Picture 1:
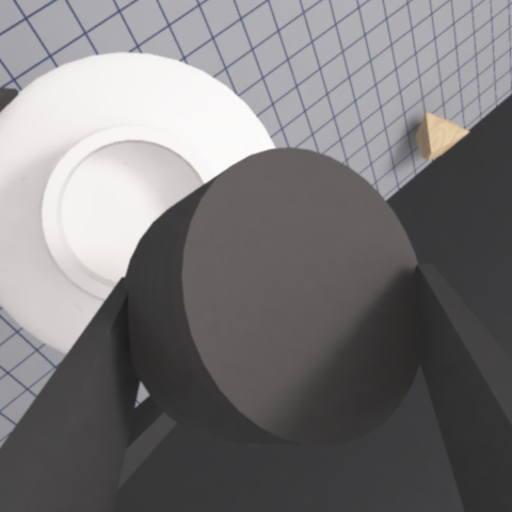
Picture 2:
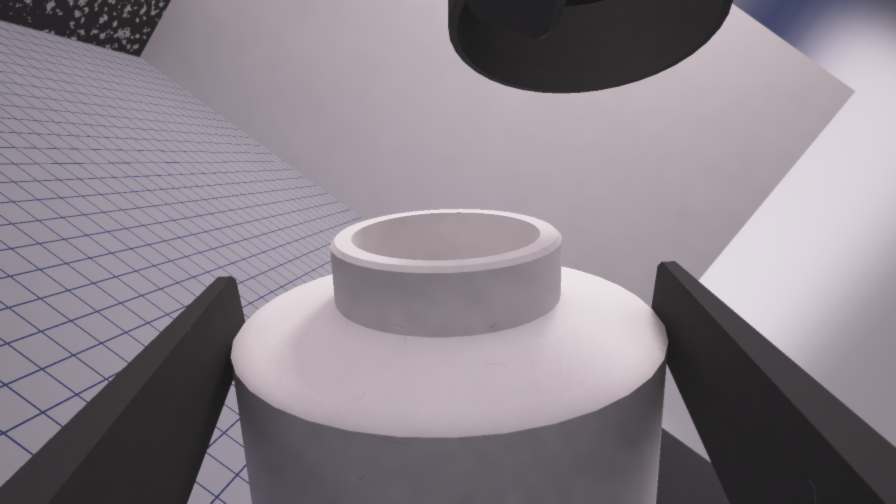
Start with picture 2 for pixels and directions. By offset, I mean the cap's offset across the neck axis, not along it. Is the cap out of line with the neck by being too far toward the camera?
No
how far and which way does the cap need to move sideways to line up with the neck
24 mm left
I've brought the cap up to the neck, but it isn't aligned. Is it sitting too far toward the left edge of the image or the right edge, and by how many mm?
The right edge, 24 mm
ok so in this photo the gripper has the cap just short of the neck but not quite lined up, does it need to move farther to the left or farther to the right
farther to the left
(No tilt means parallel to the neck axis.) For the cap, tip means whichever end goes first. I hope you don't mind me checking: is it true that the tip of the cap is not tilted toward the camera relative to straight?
No
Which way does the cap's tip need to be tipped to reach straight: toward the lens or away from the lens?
Away from the lens, by 29.4°.
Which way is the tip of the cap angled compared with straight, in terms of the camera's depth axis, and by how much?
Toward the camera, 29.4°
